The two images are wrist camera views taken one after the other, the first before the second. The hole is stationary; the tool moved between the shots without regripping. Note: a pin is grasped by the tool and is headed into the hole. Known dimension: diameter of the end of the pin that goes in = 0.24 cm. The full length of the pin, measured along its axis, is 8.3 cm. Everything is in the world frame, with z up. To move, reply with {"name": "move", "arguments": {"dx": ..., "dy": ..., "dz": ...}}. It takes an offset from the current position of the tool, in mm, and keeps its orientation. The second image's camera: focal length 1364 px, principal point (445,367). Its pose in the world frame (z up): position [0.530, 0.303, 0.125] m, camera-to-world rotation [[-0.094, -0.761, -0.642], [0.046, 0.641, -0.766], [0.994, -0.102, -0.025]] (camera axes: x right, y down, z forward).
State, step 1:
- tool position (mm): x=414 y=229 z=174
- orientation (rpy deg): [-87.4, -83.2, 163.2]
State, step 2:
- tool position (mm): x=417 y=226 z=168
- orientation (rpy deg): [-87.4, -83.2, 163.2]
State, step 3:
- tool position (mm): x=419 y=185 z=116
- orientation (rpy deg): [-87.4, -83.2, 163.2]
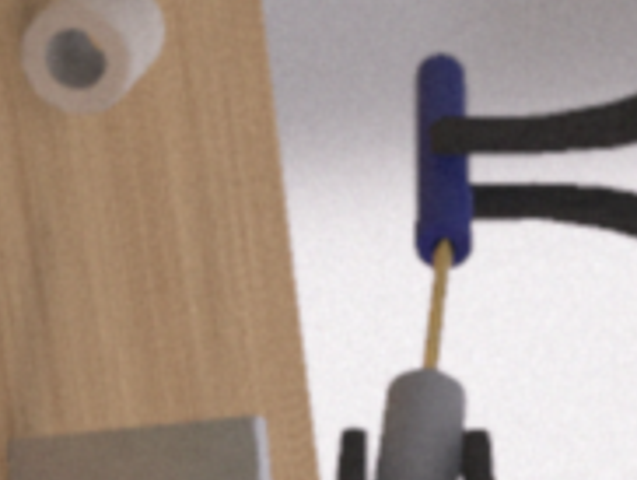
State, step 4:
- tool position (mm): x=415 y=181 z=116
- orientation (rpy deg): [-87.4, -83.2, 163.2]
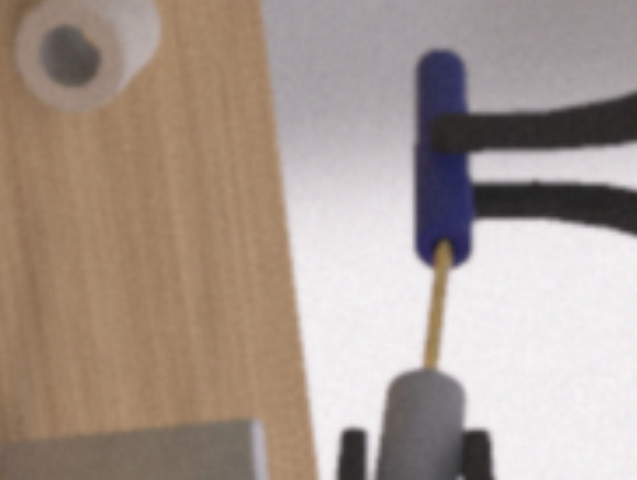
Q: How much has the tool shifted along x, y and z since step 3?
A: x=-4 y=-4 z=0
